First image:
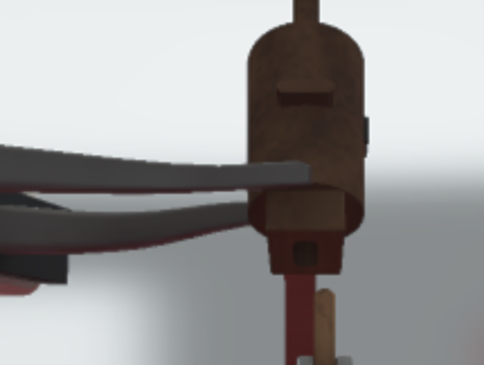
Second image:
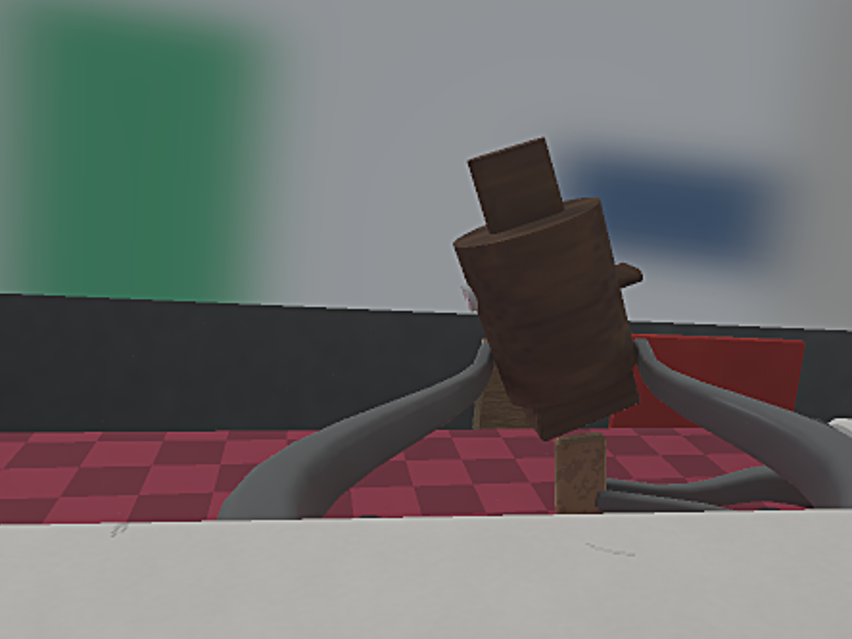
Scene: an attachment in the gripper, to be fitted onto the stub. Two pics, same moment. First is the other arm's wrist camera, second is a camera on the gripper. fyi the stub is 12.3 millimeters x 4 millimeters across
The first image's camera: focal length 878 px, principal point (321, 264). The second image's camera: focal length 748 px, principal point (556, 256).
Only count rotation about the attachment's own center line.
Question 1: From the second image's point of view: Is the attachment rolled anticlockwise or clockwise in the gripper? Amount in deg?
18° anticlockwise

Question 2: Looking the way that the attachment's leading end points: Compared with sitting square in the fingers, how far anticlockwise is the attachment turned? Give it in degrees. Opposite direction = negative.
18
